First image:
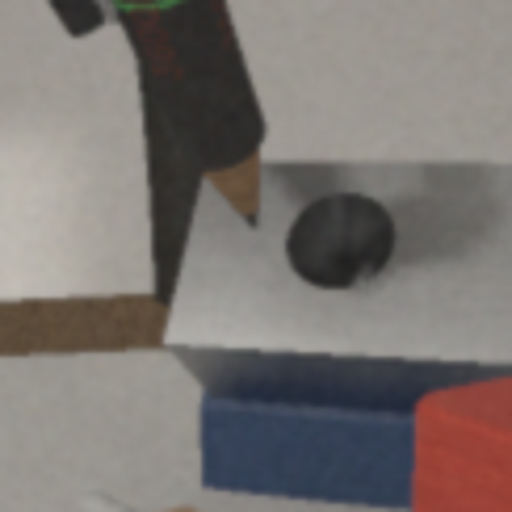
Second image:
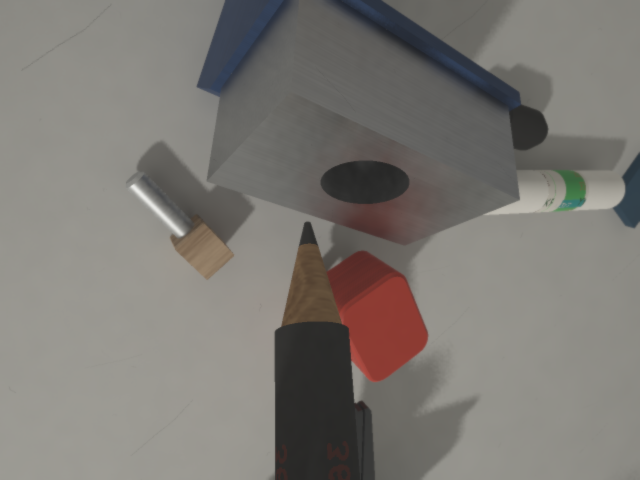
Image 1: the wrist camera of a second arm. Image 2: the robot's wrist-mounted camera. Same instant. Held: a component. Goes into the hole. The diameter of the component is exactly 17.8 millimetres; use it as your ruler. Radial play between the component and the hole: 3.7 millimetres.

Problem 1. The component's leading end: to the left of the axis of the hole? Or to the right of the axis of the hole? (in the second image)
left

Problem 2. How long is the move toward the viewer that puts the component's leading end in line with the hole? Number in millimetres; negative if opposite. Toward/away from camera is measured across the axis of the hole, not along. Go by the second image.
-4

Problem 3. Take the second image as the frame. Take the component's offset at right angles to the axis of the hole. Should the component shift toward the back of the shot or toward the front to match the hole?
Toward the back

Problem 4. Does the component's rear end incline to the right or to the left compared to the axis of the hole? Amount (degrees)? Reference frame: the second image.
right, 5°

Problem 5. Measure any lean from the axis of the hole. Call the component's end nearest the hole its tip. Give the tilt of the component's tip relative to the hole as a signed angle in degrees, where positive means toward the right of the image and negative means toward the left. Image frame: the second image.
-5°

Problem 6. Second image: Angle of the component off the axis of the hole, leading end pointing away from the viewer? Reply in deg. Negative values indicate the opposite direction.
+3

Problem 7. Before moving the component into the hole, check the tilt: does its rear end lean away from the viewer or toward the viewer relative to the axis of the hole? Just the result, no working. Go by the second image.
toward
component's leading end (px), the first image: (254, 225)
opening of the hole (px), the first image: (340, 239)
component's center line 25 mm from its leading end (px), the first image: (226, 149)
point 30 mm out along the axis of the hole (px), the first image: (308, 164)
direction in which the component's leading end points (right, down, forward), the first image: [0.28, 0.51, 0.82]
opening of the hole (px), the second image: (364, 184)
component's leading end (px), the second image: (307, 223)
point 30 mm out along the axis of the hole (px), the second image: (363, 285)
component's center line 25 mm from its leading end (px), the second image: (311, 314)
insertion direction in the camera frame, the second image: [0.05, -0.93, 0.37]
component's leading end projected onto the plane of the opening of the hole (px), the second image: (310, 174)
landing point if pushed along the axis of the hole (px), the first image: (272, 258)

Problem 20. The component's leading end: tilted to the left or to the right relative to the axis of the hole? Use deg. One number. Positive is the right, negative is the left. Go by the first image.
-5
